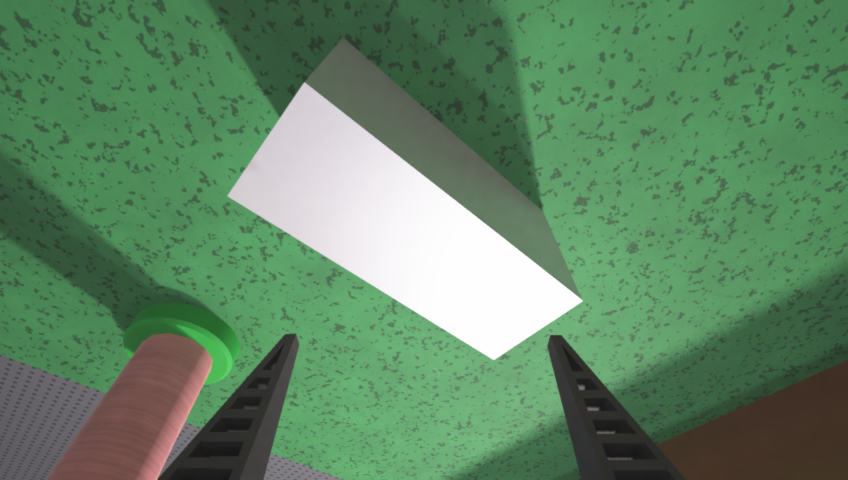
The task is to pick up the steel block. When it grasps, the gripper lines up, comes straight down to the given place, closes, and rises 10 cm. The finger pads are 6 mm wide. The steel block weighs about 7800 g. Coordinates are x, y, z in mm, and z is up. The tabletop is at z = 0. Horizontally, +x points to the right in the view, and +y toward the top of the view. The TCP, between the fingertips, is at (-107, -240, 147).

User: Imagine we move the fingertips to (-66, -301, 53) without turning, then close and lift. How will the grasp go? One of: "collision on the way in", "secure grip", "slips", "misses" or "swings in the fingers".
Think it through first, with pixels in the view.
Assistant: Open fingertips: (415, 287) and (559, 288)
Their height above the table: 53 mm
Way in: clear.
The fingers overlap it by 38 mm from their tips.
They meet a corner or a slope.
That's too steep for friction to hold.
Answer: slips
